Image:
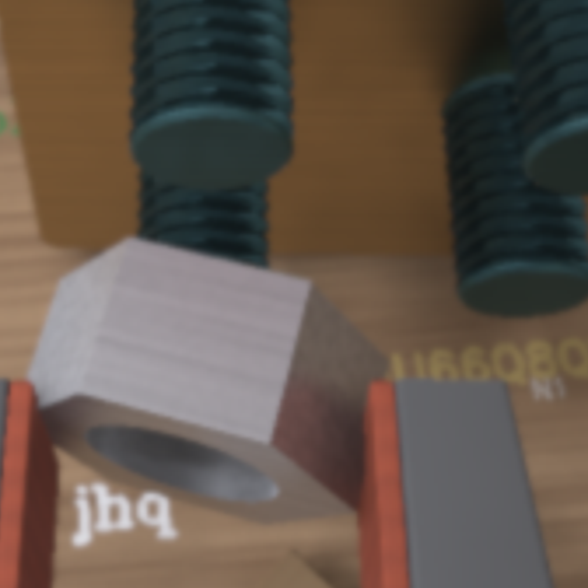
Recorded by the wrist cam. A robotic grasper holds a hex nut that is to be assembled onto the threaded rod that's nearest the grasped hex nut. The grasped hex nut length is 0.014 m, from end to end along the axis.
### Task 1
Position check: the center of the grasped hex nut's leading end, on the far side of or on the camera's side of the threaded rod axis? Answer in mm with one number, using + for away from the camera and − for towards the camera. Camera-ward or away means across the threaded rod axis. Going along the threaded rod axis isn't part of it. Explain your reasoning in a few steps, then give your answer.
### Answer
Leading end at x=221, y=316, threaded rod at x=211, y=155
Gap along the axis ≈ 16.5 mm
Pushed straight on, it lands at x=221, y=149
Its miss has a component of 6.3 px towards the camera
Scale that way ≈ 5.03 px/mm
Offset = 6.3 / 5.03 = 1.3 mm
Answer: -1.3
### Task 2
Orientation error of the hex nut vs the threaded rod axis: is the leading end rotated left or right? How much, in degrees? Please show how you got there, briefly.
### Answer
Leading end at x=221, y=316
10 mm back along its center line: x=191, y=423
If it were straight, that would be at x=222, y=428
The difference has a component of 30.5 px left
At about 11.94 px/mm, that's 30.5 / 11.94 = 2.6 mm
Its rear end leans asin(2.6 / 10) = 15° that way, so its leading end points right
Answer: 15° right
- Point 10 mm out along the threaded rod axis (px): x=211, y=253
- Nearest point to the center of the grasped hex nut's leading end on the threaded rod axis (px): x=211, y=321
